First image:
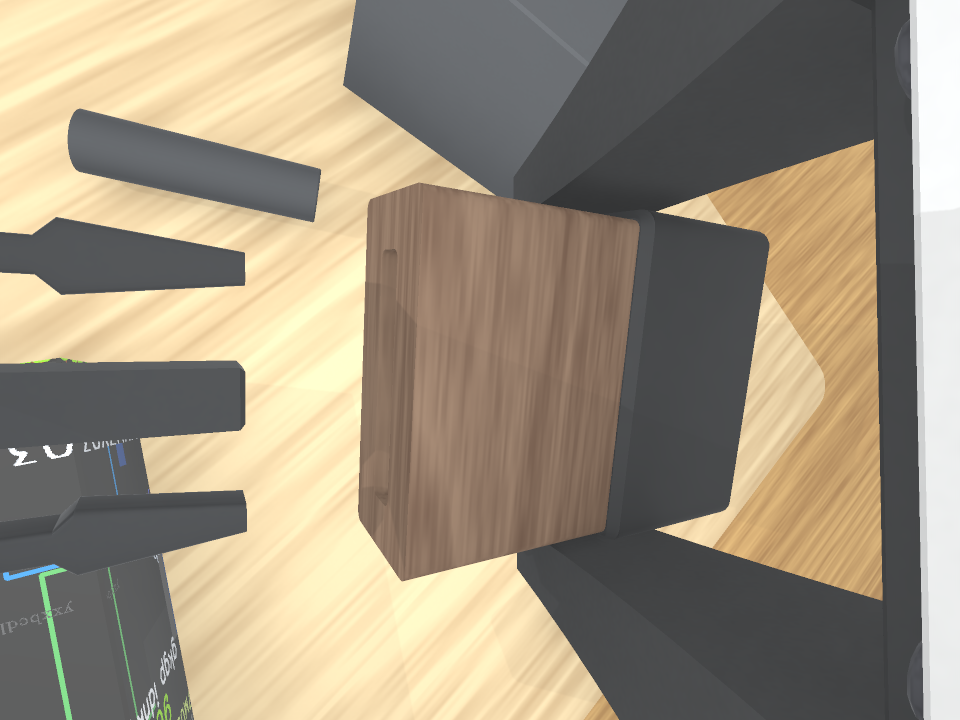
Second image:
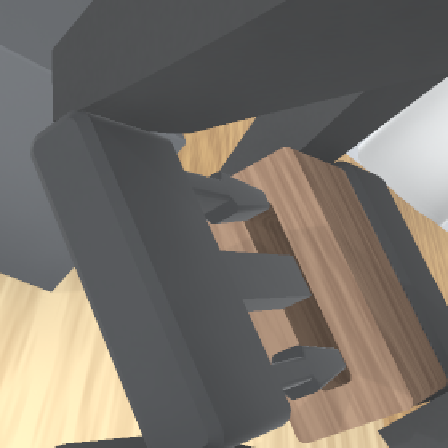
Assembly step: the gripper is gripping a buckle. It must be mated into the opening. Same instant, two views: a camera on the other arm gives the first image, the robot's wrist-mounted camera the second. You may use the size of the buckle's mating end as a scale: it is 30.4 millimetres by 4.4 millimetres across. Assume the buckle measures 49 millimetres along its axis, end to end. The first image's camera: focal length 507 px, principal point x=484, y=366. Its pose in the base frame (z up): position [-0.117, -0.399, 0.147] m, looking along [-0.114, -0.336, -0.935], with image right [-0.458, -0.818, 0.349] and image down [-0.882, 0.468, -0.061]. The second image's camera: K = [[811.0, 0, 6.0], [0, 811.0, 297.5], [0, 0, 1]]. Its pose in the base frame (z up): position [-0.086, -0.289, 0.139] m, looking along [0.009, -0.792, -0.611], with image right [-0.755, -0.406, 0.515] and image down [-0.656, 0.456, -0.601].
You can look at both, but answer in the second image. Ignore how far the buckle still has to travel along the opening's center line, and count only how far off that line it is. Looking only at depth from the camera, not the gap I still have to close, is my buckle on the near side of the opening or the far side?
It's on the near side.

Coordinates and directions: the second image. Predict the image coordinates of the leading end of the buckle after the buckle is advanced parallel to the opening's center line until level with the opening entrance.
x=321, y=282

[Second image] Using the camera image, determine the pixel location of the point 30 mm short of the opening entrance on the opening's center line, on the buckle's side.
x=221, y=297

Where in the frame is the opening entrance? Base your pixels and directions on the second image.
x=294, y=294

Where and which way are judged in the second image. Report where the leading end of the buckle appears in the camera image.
x=288, y=282

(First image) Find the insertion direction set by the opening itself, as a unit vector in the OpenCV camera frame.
[0.86, -0.02, 0.50]

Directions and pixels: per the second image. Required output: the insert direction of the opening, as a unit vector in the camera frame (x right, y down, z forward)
[0.60, -0.02, 0.80]

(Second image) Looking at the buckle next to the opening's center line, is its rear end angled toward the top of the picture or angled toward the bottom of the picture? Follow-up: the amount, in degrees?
0 degrees

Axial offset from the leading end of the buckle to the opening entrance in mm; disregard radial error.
16.1 mm

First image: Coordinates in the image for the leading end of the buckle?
x=243, y=394

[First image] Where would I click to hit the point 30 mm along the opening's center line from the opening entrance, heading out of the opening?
x=72, y=391

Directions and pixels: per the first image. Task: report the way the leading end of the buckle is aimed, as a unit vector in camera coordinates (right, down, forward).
[0.86, -0.02, 0.50]

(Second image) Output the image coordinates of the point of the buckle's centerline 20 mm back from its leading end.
x=235, y=282

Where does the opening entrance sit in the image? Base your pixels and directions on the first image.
x=384, y=379

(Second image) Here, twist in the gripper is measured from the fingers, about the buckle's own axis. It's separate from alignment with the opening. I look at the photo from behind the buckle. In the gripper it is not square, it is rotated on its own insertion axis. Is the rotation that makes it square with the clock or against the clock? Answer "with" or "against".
with

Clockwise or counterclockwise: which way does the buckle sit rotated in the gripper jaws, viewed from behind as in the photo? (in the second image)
Counterclockwise

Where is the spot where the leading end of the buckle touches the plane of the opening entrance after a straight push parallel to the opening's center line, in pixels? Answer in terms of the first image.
x=398, y=387

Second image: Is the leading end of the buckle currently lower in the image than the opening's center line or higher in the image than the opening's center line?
Higher

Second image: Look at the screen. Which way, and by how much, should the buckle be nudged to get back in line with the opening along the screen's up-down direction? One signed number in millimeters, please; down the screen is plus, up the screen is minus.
+1.8 mm

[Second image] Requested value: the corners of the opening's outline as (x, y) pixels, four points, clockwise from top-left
x=240, y=214, x=269, y=199, x=354, y=381, x=321, y=392
